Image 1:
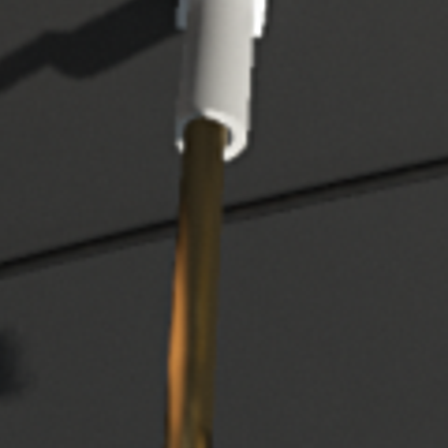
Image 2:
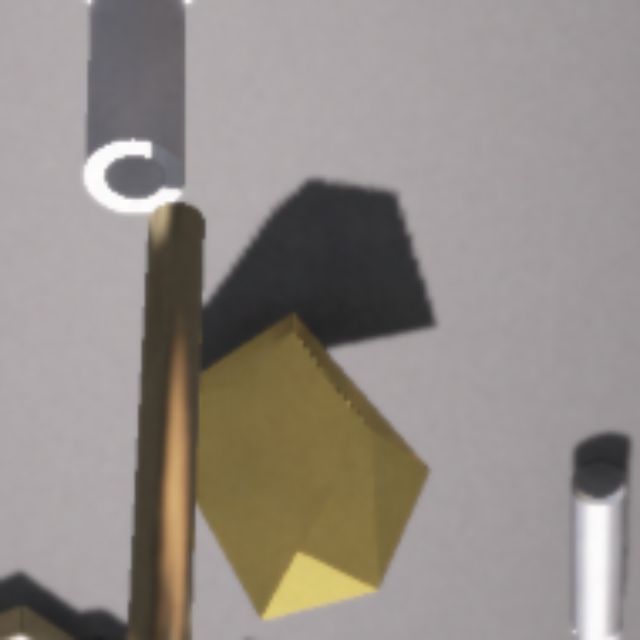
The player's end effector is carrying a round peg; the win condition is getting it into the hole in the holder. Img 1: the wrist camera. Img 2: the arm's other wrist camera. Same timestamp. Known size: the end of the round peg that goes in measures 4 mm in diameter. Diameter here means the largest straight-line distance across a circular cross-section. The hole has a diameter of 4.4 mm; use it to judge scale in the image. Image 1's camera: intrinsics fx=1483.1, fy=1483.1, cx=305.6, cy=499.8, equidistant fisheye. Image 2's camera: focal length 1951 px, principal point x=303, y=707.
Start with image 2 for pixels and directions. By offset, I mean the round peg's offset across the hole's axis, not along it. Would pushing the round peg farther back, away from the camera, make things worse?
Yes
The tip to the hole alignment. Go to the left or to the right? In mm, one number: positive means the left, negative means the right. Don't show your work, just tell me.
3.0
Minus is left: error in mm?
3.0 mm
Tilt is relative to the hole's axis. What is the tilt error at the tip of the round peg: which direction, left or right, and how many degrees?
Right, 2°
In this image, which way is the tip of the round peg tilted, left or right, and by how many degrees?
Right, 2 degrees
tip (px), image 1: x=204, y=127
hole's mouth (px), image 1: x=210, y=136
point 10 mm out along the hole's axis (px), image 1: x=204, y=212
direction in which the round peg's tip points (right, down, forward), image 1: [0.00, -0.87, 0.49]
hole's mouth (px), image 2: x=135, y=177
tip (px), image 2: x=176, y=217
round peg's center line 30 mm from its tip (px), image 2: x=162, y=573
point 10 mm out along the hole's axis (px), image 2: x=133, y=286
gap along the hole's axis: 2.2 mm
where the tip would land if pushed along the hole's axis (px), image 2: x=176, y=194
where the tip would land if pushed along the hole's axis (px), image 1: x=206, y=112
